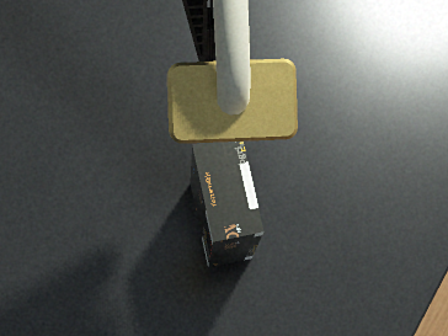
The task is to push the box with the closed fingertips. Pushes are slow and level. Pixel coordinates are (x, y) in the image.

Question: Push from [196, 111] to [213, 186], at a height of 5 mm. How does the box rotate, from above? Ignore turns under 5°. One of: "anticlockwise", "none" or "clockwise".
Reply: none
